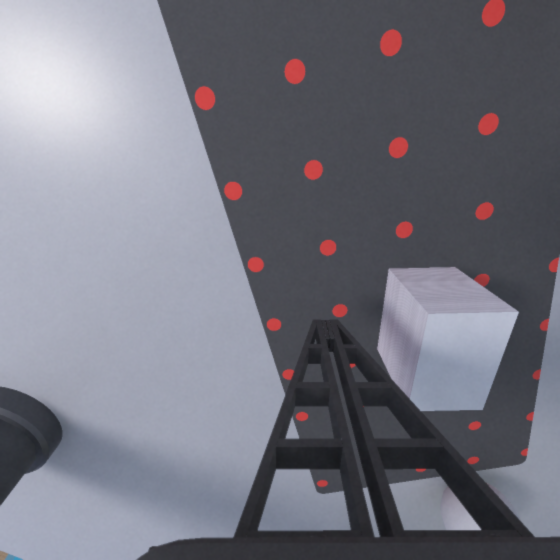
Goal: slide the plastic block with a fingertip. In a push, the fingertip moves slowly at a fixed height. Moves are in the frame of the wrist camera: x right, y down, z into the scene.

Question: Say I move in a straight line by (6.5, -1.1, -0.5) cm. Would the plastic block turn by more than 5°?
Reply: Yes.

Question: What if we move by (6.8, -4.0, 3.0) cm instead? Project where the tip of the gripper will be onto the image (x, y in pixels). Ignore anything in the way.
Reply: (423, 256)

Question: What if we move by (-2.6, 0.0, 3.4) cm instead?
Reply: (277, 318)
